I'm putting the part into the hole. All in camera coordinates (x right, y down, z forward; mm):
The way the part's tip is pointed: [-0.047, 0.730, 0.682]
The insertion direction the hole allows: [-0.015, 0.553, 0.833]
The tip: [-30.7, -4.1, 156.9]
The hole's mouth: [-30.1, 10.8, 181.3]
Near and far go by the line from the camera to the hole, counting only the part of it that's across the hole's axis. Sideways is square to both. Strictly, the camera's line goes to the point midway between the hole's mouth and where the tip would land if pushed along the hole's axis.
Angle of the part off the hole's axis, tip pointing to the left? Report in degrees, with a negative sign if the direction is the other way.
6
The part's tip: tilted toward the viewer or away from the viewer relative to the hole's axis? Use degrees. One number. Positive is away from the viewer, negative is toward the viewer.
-12
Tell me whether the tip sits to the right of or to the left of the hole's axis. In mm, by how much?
Left, 1.3 mm
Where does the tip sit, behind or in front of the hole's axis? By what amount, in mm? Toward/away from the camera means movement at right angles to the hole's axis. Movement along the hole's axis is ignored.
In front, 0.6 mm
